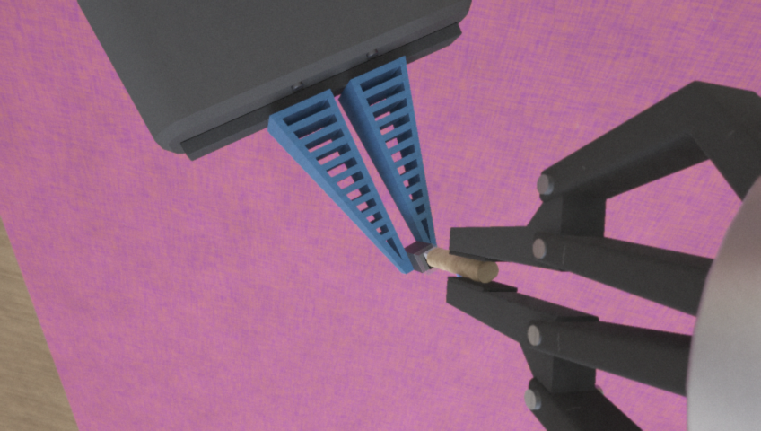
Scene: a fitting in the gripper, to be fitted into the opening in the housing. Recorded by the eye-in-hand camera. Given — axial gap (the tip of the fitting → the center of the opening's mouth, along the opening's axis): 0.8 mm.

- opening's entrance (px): [432, 259]
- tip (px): [431, 255]
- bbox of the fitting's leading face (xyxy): [423, 246, 439, 264]
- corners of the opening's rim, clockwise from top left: [423, 257], [435, 250], [441, 262], [429, 269]
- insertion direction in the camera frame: [-0.31, -0.03, 0.95]
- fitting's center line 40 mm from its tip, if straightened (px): [479, 267]
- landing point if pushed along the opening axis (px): [430, 255]

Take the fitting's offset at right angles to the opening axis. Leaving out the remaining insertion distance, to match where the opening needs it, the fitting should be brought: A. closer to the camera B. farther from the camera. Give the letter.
B

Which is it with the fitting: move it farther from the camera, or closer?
Move it farther from the camera, 1.5 mm.

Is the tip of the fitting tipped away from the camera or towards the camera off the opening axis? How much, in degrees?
towards, 0.7°

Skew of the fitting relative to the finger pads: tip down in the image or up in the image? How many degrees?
up, 1.1°

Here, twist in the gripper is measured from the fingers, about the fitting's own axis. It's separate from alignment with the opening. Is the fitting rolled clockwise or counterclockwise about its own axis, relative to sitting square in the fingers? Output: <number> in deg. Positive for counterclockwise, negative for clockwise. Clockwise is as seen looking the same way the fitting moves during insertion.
+30.5

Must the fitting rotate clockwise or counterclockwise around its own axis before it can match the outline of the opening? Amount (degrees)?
counterclockwise, 0.1°

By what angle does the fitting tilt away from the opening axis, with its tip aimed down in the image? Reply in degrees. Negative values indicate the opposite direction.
-0.7
